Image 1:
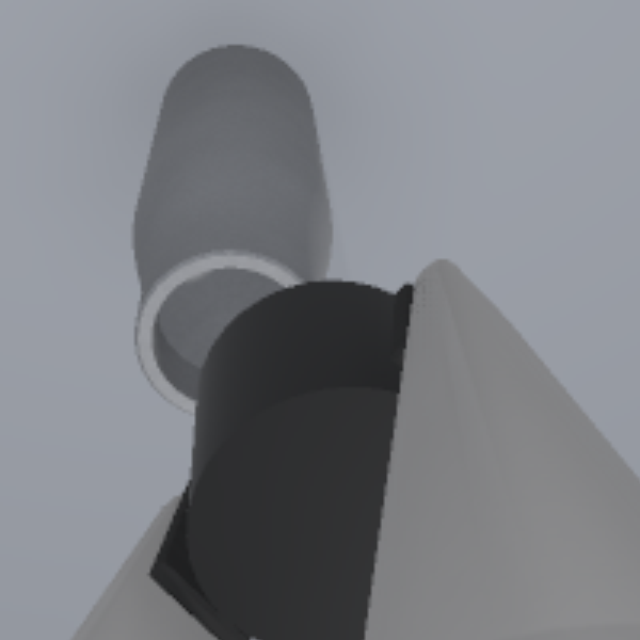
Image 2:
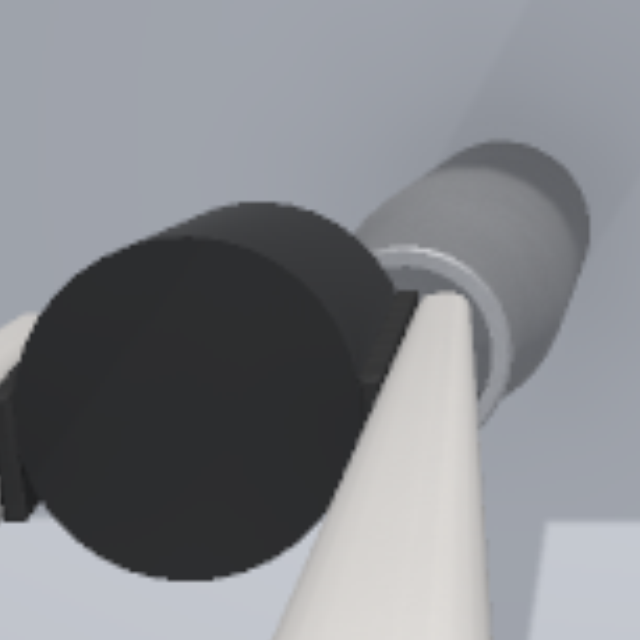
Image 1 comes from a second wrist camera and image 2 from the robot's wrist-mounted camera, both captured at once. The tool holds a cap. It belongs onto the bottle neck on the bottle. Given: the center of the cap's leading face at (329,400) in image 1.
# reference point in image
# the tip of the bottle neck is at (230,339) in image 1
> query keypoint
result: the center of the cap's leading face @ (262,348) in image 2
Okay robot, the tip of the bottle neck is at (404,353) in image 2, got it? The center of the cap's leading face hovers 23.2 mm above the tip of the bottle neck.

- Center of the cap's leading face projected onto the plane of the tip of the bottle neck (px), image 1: (318,315)
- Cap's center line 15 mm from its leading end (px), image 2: (221,382)
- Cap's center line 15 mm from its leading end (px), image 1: (338,469)
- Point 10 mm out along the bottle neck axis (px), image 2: (389,372)
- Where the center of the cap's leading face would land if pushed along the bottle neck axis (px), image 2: (311,307)
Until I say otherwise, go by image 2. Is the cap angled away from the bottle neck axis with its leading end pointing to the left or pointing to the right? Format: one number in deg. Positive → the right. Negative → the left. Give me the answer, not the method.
0
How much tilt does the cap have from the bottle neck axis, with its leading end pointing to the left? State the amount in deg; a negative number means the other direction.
0
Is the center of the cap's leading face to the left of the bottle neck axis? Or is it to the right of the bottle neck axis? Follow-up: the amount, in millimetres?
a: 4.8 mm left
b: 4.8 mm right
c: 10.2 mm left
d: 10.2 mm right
c
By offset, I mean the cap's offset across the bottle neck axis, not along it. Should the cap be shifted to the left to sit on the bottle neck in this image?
No
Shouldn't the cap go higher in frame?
No
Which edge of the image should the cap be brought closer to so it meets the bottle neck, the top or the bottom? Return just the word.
bottom
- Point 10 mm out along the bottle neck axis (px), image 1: (229,374)
